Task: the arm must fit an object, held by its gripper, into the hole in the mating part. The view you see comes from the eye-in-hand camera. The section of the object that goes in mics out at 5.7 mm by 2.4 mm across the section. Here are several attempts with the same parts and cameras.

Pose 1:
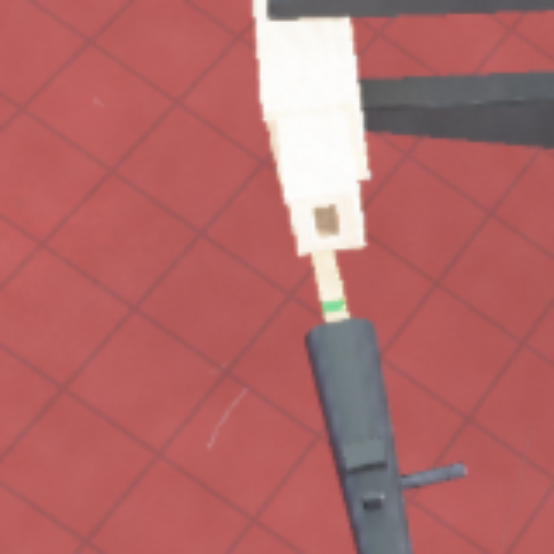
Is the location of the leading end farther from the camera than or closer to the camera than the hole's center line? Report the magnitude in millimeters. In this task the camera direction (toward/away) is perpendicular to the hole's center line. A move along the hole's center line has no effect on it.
closer, 6 mm

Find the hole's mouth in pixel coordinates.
[325, 223]

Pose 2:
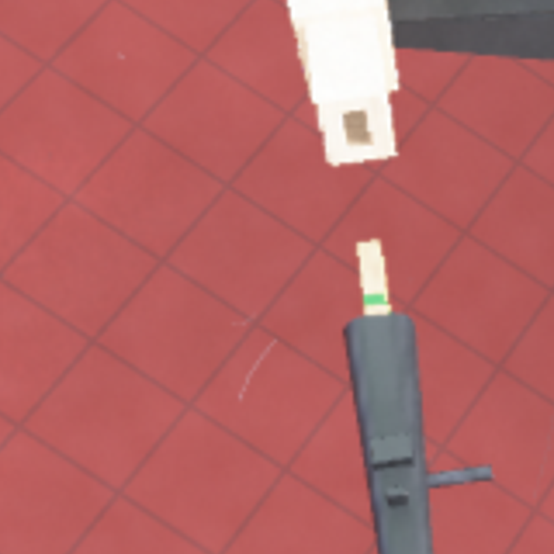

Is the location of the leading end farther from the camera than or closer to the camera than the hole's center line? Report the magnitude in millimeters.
0 mm

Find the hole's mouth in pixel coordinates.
[356, 130]
